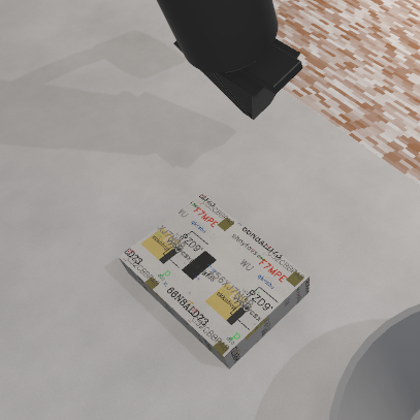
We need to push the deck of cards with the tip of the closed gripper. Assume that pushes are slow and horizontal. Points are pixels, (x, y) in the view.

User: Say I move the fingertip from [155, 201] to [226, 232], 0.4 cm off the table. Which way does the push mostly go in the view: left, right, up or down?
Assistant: right

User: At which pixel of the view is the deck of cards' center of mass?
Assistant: [214, 274]

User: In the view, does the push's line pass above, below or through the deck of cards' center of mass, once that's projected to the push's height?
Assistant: Above it

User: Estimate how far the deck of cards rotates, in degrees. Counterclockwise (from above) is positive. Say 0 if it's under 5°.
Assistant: -15
